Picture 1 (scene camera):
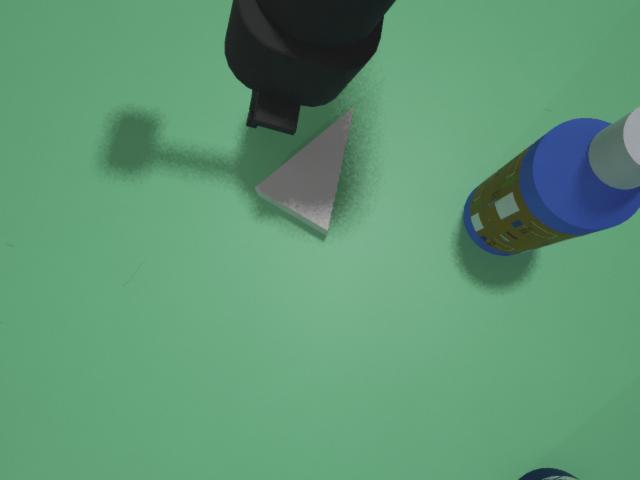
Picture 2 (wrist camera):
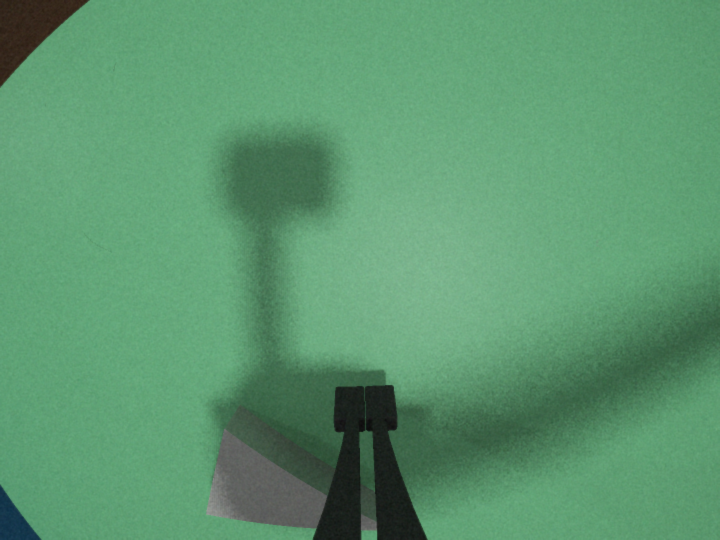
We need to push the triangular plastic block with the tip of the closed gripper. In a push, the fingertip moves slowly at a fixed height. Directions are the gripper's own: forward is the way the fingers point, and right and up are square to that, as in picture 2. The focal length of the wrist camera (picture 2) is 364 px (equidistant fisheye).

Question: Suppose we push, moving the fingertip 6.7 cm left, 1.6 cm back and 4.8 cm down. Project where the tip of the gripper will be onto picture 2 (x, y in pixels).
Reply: [224, 484]

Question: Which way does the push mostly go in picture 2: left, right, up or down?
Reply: left

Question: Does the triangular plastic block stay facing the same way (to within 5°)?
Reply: No.
